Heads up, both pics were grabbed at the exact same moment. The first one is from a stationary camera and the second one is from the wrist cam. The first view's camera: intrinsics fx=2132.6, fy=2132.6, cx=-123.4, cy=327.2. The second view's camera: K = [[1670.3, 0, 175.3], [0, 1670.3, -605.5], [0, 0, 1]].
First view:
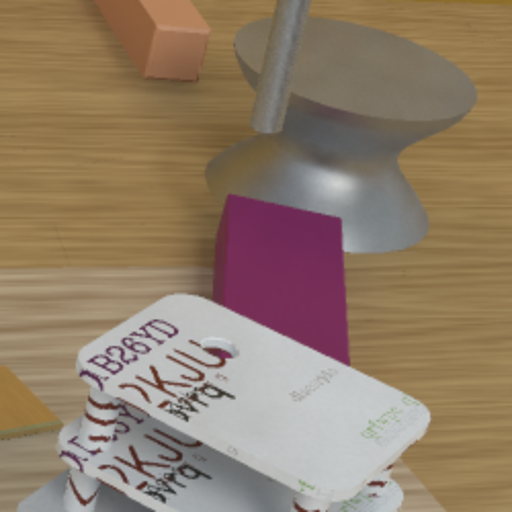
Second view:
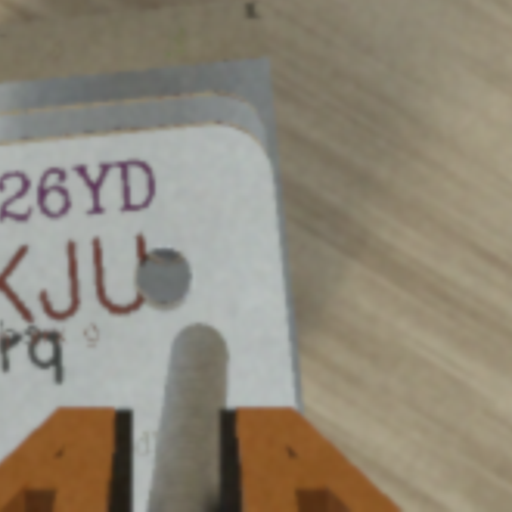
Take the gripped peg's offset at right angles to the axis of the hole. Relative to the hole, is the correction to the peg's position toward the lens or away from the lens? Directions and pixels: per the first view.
Toward the lens

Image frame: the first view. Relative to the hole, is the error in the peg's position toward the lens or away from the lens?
Away from the lens

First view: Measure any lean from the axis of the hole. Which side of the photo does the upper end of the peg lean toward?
The left.
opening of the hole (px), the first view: [219, 347]
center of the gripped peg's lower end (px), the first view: [265, 127]
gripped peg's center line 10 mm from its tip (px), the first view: [279, 65]
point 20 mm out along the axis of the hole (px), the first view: [251, 233]
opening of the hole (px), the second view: [163, 278]
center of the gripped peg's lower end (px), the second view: [199, 354]
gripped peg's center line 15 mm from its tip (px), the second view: [193, 422]
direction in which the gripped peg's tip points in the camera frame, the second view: [0.05, 0.23, 0.97]
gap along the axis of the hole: 34.7 mm
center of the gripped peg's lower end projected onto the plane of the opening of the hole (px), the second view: [201, 230]
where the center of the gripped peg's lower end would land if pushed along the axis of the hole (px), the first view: [209, 327]

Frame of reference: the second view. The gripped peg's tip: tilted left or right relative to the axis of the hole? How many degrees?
2° right

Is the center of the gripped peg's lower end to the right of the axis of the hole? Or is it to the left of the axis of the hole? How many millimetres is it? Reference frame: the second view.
3.6 mm right

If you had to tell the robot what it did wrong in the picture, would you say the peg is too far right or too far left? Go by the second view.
I'd say it's too far right.
